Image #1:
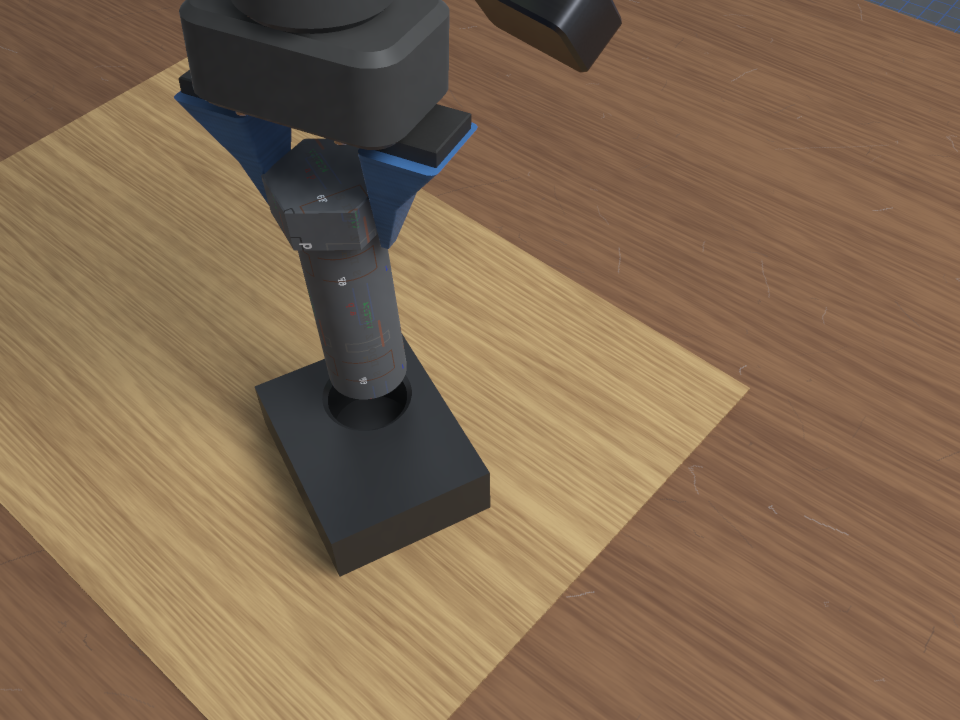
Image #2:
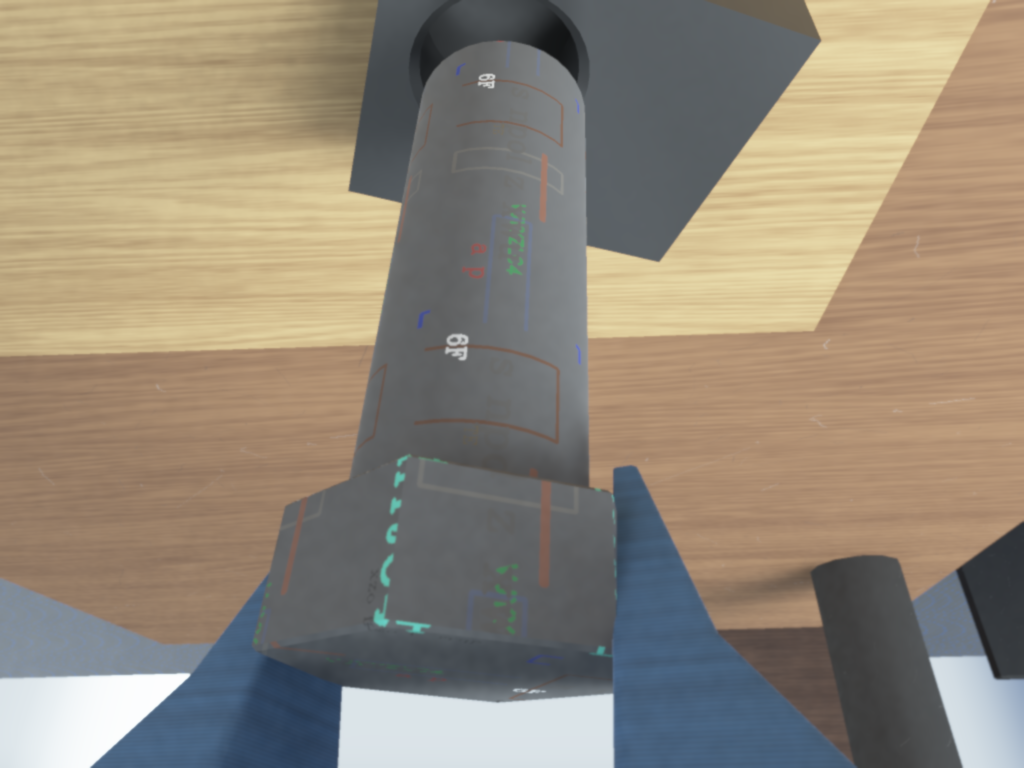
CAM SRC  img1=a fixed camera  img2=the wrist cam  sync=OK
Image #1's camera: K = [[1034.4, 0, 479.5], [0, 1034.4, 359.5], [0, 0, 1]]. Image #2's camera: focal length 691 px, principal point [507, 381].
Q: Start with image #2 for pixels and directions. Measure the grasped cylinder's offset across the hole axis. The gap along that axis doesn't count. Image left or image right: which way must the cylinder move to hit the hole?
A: Image left

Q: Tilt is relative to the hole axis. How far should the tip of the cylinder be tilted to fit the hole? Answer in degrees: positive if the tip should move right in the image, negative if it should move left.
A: -3°

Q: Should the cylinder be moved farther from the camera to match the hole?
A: Yes

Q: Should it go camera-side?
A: No.

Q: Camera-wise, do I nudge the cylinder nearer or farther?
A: farther
